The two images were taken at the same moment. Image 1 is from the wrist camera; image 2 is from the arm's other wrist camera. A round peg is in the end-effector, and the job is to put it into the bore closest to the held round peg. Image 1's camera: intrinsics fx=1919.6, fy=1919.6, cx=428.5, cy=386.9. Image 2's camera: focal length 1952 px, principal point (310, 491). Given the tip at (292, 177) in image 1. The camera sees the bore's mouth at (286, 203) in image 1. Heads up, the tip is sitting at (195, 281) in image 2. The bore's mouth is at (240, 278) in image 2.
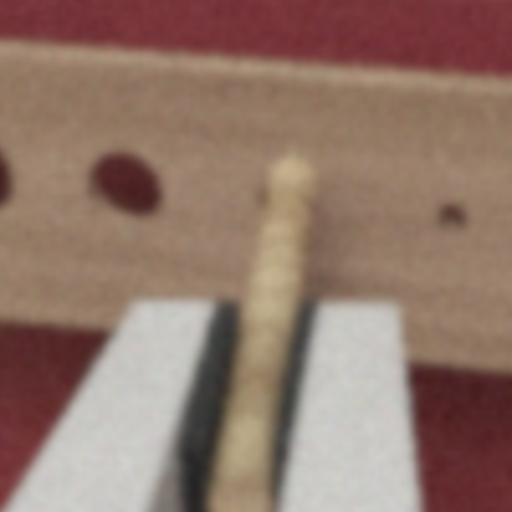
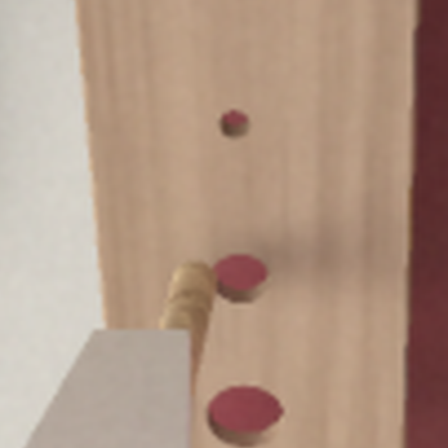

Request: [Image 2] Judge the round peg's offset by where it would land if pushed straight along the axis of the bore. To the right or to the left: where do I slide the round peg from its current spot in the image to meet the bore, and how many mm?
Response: To the right, 4 mm
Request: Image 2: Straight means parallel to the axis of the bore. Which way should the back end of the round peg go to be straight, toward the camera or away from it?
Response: Away from the camera, by 12°.
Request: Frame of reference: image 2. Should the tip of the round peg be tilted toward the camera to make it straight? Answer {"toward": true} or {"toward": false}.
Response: {"toward": true}
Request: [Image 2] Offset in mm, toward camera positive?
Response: 1 mm
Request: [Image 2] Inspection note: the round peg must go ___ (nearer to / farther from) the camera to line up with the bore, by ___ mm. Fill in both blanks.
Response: Farther from, 1 mm
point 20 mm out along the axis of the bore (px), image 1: (227, 285)
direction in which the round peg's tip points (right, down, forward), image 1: [-0.01, -0.46, 0.89]
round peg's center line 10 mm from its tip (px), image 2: (186, 319)
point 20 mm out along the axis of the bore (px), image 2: (229, 398)
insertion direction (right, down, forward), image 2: [0.02, -0.63, 0.78]
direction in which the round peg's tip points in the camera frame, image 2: [0.03, -0.45, 0.89]
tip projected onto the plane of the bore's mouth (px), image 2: (197, 264)
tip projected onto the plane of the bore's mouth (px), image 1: (300, 166)
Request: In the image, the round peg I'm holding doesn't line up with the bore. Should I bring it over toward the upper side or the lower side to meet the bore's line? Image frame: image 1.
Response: lower
